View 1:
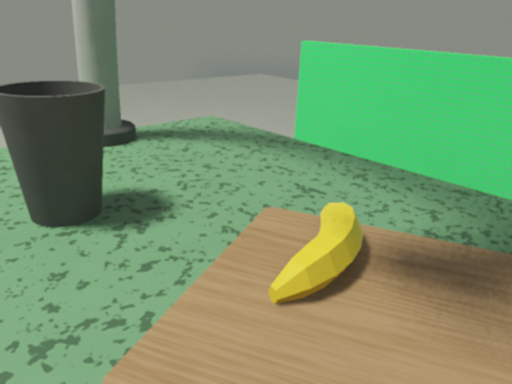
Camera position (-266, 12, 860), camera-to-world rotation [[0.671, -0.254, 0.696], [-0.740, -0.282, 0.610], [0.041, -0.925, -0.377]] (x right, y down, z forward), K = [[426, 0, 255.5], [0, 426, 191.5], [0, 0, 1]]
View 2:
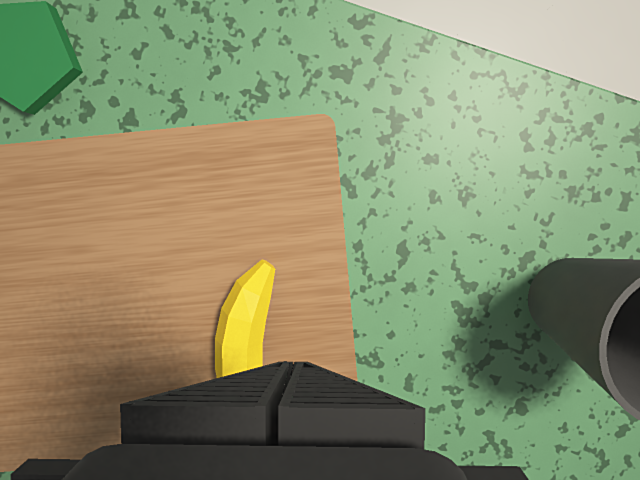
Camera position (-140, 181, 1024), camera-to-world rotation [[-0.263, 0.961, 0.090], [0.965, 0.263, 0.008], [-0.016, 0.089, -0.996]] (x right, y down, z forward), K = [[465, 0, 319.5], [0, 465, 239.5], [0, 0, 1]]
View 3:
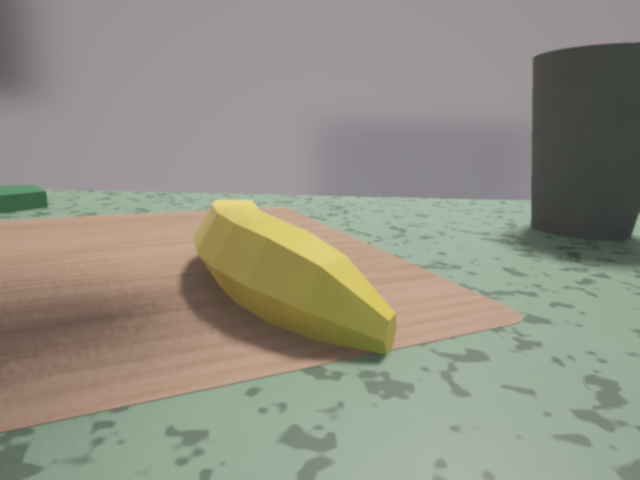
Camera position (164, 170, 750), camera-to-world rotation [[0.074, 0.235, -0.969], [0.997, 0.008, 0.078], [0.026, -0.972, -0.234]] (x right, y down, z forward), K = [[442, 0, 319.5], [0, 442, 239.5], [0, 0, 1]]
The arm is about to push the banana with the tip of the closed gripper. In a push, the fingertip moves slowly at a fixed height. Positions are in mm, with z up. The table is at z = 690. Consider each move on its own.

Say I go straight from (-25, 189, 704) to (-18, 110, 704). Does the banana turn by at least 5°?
Yes

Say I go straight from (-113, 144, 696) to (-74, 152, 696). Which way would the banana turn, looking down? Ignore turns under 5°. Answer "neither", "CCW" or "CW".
neither

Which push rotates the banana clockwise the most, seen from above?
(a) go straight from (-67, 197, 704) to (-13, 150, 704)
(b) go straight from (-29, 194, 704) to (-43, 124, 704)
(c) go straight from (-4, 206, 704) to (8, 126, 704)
(c)
